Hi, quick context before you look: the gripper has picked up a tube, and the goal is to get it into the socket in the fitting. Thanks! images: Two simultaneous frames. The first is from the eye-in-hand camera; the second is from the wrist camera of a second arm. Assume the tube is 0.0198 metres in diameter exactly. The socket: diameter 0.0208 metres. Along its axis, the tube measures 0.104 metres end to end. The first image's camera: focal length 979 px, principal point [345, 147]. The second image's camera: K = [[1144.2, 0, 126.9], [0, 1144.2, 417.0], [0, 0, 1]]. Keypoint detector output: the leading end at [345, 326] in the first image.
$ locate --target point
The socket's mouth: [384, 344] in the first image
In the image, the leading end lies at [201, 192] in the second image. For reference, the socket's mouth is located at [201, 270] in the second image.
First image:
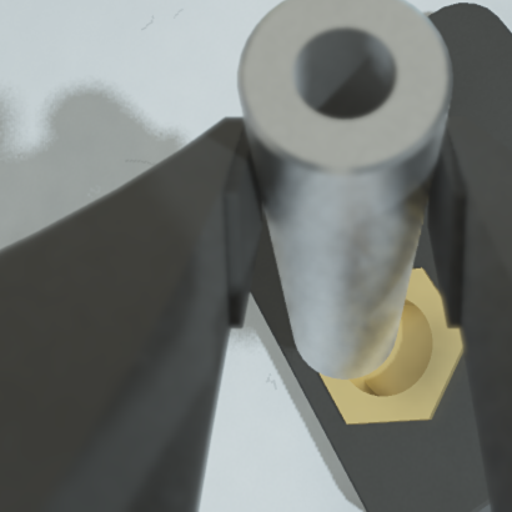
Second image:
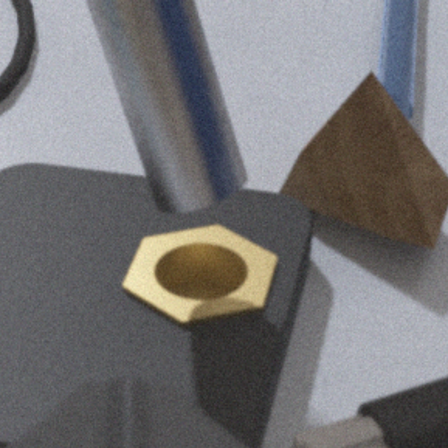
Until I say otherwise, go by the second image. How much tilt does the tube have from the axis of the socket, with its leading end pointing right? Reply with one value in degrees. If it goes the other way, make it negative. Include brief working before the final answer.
Leading end at [201, 192]
30 mm back along its center line: [156, 50]
If it were straight, that would be at [204, 57]
The difference has a component of 48.5 px left
At about 5.22 px/mm, that's 48.5 / 5.22 = 9.3 mm
Its tail end leans asin(9.3 / 30) = 18° that way, so its leading end points right
So: 18

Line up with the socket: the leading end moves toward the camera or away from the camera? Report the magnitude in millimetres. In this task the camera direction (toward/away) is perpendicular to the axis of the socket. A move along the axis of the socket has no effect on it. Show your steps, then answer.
The second image: leading end at [201, 192], socket at [201, 270]
The first image: leading end at [345, 326], socket at [384, 344]
Let g be the gap along the axis, d the offset away from the second image's camera, and s the offset to the right in the second image
s ≈ -0.1 mm
In the second image it looks 16.1 mm out along the axis: 0.79 g + 0.61 d = 16.1
In the first image it looks 8.2 mm out along the axis: 0.39 g - 0.86 d + 0.33 s = 8.2
Solving: g = 20.6 mm, d = -0.2 mm
So: away, 0.2 mm

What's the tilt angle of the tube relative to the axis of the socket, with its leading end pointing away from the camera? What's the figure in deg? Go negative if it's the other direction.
-15

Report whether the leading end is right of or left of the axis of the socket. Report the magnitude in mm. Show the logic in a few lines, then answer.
Leading end at [201, 192], socket at [201, 270]
Gap along the axis ≈ 20.4 mm
Pushed straight in, it lands at [200, 271]
Its miss has a component of 0.2 px left
Scale that way ≈ 4.57 px/mm
Offset = 0.2 / 4.57 = 0.0 mm
So: 0.0 mm

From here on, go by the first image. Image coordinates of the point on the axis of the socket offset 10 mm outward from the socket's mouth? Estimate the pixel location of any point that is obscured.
[366, 336]

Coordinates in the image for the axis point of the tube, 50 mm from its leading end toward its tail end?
[345, 248]

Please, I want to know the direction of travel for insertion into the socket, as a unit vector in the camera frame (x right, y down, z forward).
[0.40, 0.33, 0.86]

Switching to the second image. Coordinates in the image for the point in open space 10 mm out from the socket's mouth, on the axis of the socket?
[201, 233]

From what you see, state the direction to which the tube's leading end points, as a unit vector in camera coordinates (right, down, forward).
[0.33, 0.83, 0.45]

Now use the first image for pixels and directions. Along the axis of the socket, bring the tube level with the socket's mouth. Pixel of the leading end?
[384, 343]

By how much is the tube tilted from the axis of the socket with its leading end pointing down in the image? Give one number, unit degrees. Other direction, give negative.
12

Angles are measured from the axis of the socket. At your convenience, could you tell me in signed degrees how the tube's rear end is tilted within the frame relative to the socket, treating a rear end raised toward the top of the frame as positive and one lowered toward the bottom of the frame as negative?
+12°
